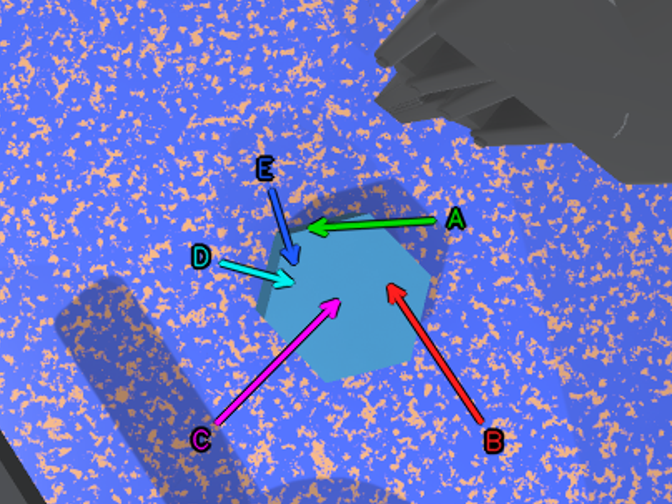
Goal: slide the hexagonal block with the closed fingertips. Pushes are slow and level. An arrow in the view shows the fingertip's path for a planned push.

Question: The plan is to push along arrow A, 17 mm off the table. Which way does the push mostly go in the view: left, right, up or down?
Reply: left

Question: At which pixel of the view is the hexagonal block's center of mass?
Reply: (339, 293)

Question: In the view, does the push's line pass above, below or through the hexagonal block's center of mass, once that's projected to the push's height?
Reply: Above it

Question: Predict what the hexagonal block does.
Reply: It slides, and turns counterclockwise by about 35° (seen from above).
